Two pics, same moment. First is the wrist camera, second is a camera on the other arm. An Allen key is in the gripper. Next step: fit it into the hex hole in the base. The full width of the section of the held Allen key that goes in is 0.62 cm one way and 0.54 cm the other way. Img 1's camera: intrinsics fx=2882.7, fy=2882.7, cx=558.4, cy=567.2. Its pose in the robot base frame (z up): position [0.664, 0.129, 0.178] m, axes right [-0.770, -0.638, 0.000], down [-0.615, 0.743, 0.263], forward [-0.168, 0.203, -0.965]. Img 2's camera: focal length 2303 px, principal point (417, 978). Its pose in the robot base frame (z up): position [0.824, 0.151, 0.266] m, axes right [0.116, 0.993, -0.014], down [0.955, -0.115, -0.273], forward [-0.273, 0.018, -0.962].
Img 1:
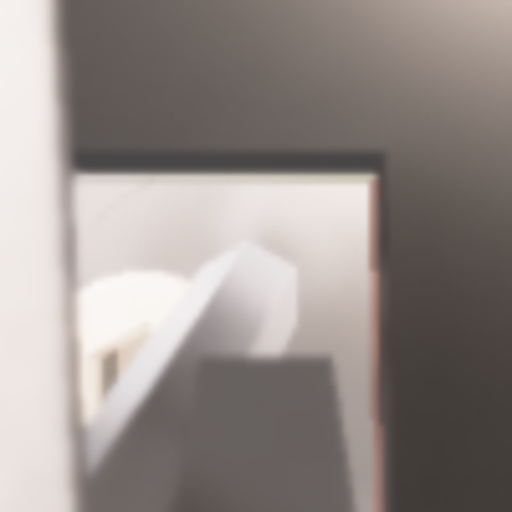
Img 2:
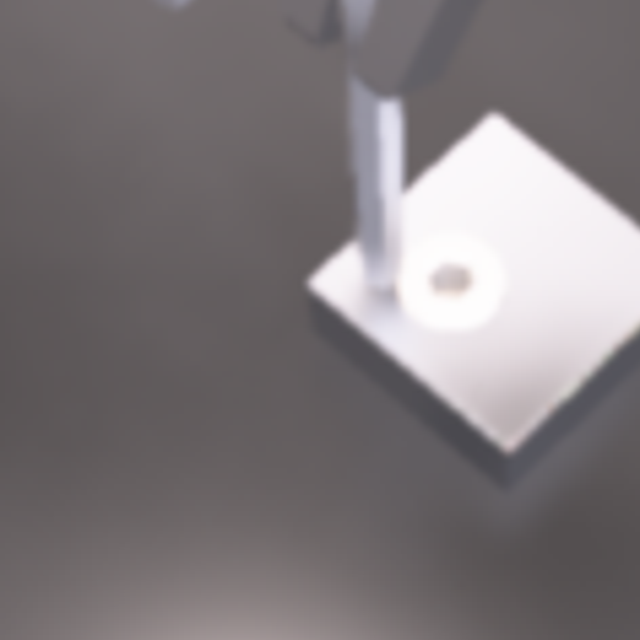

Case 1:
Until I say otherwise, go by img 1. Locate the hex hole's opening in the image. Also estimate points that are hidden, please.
(146, 388)
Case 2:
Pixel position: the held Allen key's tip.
(250, 293)
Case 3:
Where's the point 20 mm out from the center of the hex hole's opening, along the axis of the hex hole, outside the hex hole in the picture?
(93, 467)
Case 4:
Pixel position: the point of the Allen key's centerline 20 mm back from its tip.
(209, 361)
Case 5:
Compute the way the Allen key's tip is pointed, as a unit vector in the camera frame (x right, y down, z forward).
[0.00, -0.26, 0.96]
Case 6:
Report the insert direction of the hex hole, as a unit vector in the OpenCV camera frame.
[0.00, -0.26, 0.96]
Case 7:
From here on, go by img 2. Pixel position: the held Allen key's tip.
(381, 268)
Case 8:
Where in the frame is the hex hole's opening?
(450, 277)
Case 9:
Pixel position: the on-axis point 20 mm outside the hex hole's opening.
(450, 180)
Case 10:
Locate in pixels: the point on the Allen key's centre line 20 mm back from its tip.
(376, 171)
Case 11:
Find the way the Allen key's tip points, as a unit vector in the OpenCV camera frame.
[0.01, 0.27, 0.96]
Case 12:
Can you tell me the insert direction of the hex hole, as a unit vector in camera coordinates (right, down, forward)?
[0.01, 0.27, 0.96]
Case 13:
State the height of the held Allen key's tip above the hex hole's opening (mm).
1.7
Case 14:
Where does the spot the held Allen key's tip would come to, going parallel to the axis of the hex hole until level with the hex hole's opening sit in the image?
(381, 276)
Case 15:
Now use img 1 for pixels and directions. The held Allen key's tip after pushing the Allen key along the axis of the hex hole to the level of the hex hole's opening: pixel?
(253, 288)
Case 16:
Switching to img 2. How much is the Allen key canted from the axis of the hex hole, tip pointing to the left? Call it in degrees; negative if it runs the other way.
0
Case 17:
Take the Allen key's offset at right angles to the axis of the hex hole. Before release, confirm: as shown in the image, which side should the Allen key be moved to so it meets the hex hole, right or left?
Right
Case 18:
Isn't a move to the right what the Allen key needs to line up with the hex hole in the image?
Yes
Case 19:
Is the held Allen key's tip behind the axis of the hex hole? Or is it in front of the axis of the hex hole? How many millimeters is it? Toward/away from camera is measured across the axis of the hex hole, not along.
0.4 mm behind
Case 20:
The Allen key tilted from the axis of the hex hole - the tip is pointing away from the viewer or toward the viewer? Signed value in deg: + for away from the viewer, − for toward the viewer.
0
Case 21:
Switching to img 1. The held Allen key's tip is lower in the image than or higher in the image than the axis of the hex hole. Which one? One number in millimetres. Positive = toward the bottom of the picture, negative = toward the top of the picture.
-5.9
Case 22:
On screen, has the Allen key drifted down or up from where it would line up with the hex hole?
Up
